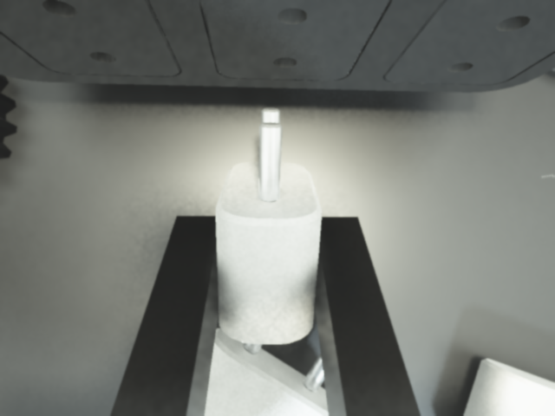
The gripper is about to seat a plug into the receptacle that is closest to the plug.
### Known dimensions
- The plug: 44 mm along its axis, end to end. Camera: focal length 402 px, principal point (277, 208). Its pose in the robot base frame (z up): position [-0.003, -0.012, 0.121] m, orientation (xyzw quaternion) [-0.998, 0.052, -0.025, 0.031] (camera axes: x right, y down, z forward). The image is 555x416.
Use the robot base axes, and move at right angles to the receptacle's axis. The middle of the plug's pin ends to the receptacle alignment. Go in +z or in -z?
+z
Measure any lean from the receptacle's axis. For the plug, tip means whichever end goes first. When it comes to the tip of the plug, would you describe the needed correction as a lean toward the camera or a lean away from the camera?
Away
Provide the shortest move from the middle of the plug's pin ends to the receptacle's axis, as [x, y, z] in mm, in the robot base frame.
[3.1, -0.4, 6.3]
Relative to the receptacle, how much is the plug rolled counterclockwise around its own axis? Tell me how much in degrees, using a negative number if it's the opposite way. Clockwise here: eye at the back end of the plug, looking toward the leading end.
1.3
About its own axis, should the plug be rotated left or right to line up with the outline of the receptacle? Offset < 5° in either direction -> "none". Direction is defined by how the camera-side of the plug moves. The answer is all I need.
none
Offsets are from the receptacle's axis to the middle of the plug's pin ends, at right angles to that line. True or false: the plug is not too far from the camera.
False
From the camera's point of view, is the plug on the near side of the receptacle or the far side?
The far side.
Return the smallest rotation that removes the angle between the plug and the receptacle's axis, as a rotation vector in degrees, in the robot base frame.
[-26, 3, 0]
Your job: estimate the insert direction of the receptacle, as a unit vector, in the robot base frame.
[0.11, 0.99, 0.00]
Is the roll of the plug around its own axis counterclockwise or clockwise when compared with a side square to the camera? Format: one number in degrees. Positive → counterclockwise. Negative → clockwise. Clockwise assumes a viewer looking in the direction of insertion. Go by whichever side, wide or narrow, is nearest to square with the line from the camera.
-0.2
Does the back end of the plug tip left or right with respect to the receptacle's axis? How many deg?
1.4° left
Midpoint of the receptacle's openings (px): (288, 42)
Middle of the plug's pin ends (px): (270, 115)
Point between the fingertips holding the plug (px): (267, 237)
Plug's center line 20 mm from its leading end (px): (268, 203)
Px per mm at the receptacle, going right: 5.0
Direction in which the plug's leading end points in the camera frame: [0.03, -0.93, -0.37]
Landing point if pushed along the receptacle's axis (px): (271, 55)
